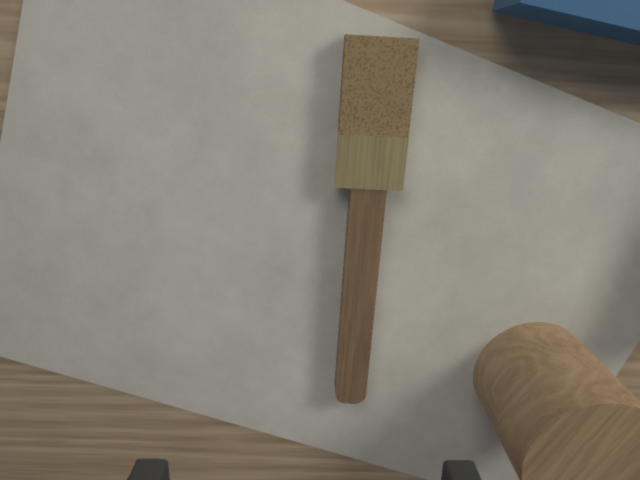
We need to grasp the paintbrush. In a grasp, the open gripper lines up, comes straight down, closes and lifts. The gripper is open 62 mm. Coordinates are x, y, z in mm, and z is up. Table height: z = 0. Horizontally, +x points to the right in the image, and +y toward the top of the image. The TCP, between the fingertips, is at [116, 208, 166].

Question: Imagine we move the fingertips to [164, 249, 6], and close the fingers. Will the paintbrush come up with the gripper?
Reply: No.

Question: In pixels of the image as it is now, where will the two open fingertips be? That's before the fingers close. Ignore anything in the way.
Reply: [342, 163] and [464, 166]

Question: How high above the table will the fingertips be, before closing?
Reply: 6 mm
